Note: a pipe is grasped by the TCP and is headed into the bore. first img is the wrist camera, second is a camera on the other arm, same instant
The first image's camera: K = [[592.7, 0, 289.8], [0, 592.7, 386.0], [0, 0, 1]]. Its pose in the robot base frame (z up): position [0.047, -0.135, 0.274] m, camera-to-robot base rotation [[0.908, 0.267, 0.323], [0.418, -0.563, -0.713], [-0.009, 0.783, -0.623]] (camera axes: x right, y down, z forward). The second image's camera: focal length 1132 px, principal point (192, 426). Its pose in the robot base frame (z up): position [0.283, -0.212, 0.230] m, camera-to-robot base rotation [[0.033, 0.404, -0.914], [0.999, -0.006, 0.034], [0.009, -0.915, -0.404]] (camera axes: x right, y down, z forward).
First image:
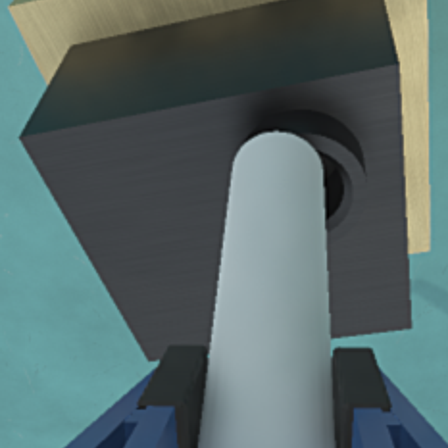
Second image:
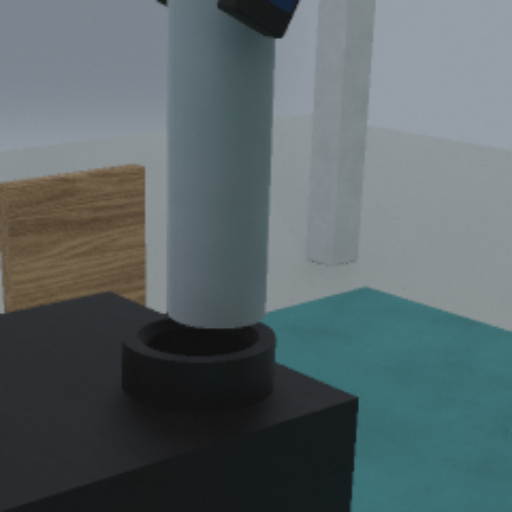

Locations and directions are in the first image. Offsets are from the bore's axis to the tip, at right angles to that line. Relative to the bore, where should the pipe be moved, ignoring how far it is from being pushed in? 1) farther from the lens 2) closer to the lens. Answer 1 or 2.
1
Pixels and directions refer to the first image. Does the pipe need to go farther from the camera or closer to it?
Farther from the camera, by 6 mm.
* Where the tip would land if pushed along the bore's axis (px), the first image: (277, 169)
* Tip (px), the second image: (216, 312)
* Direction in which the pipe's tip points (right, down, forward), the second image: [-0.01, 0.91, 0.40]
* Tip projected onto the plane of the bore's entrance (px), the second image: (216, 322)
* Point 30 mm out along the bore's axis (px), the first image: (301, 288)
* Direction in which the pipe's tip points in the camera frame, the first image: [0.01, -0.78, 0.62]
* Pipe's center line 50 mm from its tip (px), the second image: (221, 42)
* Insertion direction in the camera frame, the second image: [-0.01, 0.91, 0.40]
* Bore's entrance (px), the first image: (301, 196)
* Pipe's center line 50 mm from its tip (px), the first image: (270, 352)
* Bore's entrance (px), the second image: (198, 335)
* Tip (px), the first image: (277, 175)
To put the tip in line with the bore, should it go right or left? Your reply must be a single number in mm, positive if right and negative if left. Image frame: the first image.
5
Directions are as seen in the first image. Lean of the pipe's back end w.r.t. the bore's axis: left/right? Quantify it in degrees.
0°
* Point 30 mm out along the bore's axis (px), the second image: (200, 176)
